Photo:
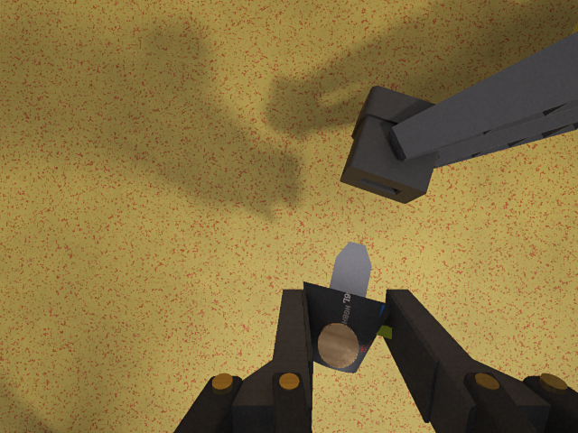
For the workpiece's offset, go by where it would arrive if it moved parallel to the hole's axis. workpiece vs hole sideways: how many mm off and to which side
1 mm, left
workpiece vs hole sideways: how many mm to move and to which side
1 mm, right
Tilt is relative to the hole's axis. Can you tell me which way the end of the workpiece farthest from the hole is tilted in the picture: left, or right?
Right
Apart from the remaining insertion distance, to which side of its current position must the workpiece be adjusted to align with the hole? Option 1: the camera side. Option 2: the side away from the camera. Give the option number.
1
